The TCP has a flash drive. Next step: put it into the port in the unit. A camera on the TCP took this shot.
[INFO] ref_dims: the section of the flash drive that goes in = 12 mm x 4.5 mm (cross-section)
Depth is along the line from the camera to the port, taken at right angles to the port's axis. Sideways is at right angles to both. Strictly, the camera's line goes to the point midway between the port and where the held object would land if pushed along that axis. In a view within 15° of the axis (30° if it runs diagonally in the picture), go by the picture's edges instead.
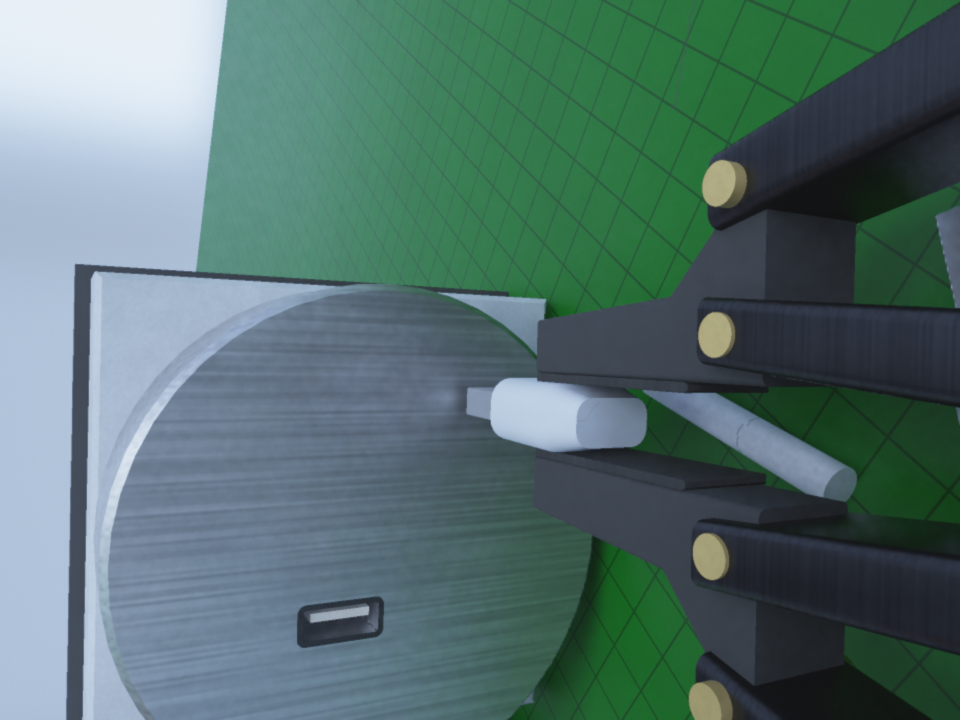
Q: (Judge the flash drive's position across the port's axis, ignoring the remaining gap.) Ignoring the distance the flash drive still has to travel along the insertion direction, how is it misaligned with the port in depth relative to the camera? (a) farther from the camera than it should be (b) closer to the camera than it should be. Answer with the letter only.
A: a
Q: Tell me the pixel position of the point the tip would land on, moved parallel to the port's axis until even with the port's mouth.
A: (491, 399)
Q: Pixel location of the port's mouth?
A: (341, 621)
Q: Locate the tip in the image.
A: (497, 400)
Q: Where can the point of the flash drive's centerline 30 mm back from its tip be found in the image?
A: (603, 421)
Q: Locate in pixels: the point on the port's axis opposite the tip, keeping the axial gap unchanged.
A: (346, 626)
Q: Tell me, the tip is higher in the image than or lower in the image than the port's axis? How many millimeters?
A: Higher, 43 mm
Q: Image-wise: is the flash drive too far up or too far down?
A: Too far up
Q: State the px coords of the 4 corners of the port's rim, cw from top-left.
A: (303, 611), (378, 601), (377, 631), (302, 642)
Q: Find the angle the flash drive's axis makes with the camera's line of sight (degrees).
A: 29°
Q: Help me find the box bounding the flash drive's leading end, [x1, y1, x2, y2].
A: [465, 387, 528, 414]
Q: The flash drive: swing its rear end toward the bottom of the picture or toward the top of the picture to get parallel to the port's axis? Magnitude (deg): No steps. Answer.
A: Up, 1°
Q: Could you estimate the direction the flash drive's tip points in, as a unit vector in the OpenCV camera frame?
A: [-0.46, -0.05, 0.89]
